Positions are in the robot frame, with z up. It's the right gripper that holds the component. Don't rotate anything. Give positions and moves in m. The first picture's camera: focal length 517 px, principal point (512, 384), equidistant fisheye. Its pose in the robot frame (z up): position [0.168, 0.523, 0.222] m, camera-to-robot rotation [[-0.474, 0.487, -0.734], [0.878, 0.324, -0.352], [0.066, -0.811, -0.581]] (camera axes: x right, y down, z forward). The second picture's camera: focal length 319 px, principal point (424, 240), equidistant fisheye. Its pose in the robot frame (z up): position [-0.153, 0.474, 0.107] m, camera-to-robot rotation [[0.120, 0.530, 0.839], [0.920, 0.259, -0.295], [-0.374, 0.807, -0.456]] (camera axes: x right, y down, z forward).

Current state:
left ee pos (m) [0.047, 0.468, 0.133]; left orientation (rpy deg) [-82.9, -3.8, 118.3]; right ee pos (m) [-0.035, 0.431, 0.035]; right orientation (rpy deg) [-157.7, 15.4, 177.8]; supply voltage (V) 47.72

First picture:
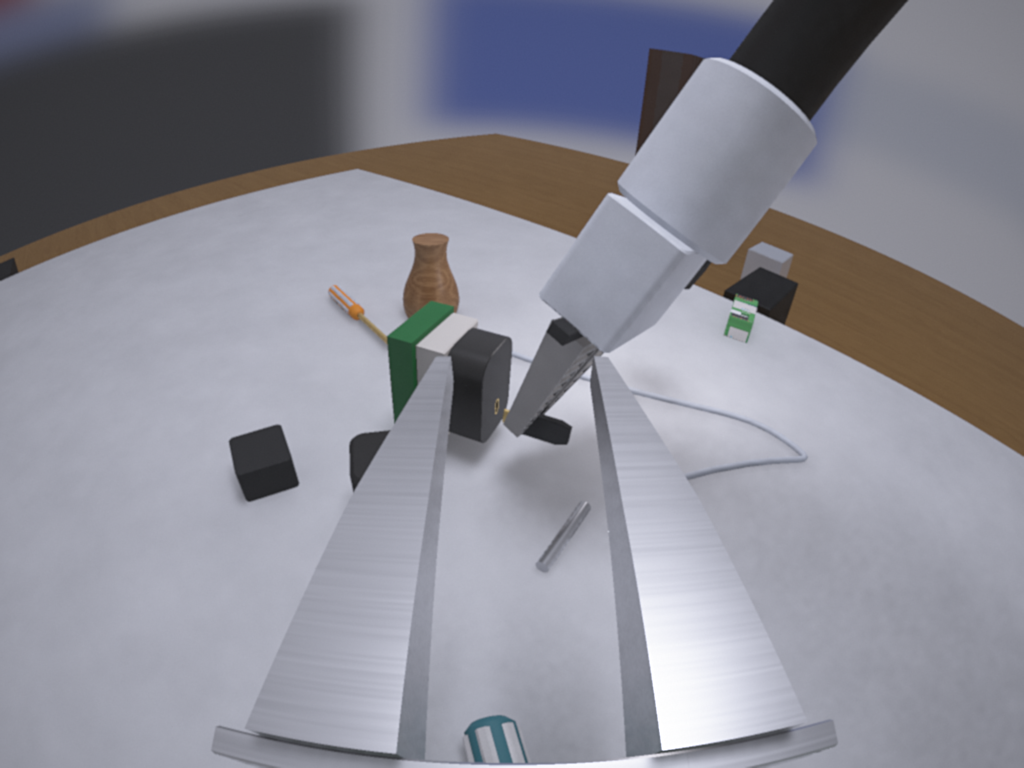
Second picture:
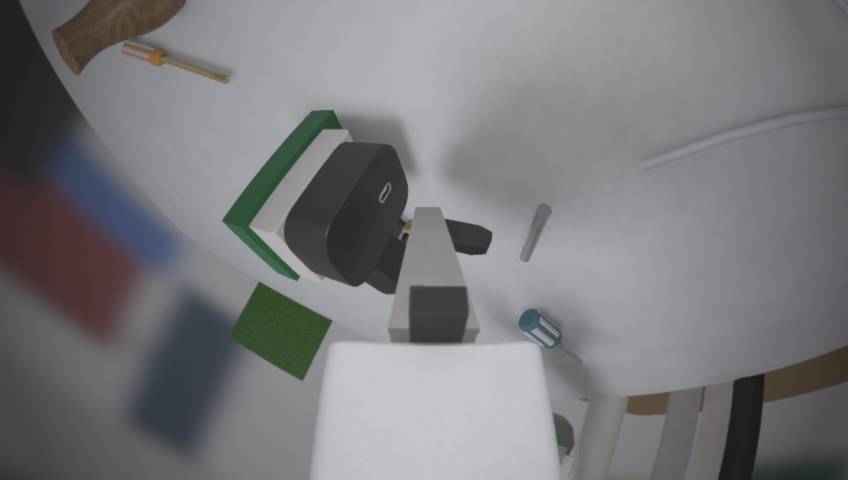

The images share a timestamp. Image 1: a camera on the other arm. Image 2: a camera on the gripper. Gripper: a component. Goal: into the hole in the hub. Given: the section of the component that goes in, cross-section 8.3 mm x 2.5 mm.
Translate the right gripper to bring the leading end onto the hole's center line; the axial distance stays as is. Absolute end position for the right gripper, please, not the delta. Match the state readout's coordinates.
[-0.048, 0.430, 0.028]
